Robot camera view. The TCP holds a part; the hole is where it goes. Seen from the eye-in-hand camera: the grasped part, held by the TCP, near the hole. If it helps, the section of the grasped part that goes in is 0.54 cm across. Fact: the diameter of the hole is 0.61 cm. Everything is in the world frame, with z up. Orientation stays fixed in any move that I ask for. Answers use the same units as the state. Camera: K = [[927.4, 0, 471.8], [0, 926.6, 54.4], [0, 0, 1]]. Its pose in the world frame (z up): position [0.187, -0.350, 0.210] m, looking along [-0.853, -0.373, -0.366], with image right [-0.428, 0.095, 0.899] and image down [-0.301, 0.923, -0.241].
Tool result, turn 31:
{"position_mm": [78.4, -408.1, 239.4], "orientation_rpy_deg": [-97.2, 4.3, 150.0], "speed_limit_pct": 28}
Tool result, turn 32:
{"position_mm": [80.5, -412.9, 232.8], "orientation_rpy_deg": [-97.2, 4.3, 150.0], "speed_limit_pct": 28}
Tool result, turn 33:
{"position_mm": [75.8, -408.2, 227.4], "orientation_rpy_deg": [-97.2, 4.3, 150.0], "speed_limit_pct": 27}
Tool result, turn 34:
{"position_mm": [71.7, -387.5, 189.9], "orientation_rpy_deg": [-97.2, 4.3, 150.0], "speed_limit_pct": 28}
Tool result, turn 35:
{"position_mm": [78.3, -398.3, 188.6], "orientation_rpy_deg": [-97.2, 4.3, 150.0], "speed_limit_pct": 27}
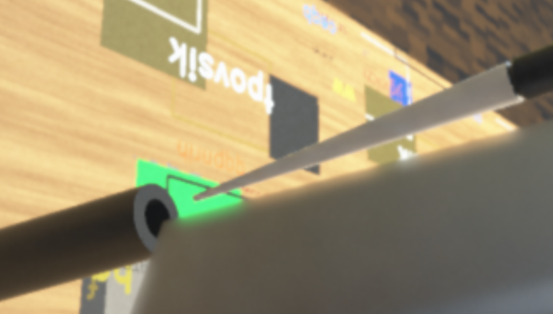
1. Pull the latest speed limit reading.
27%
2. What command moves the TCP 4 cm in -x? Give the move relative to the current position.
[-40.0, 0.0, 0.0]
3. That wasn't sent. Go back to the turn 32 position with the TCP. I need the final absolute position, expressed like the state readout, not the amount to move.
[80.5, -412.9, 232.8]
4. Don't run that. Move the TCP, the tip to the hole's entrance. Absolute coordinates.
[78.9, -396.3, 182.4]
